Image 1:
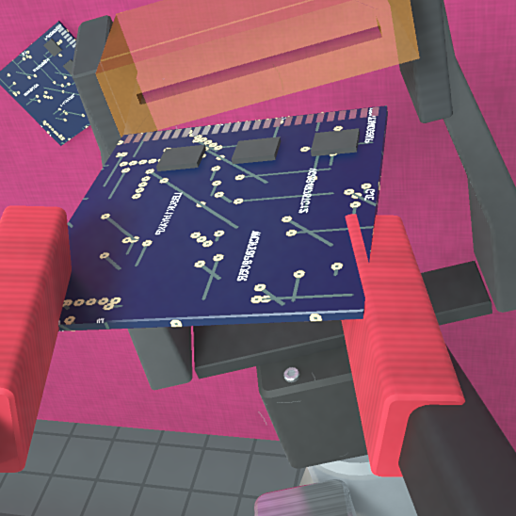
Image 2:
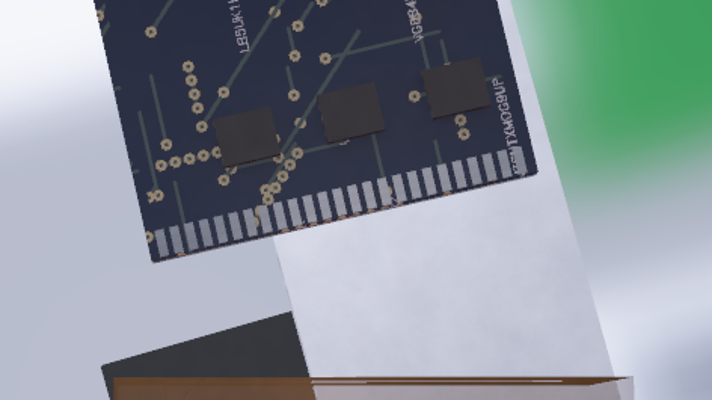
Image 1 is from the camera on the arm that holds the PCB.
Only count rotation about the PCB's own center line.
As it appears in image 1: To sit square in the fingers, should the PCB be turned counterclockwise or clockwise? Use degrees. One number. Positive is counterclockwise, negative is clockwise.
-15
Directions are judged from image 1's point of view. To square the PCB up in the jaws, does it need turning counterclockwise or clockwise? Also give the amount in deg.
Clockwise, 15 degrees
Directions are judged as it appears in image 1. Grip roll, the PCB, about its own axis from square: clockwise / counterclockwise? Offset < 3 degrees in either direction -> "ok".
Counterclockwise
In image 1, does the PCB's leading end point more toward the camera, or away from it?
Away
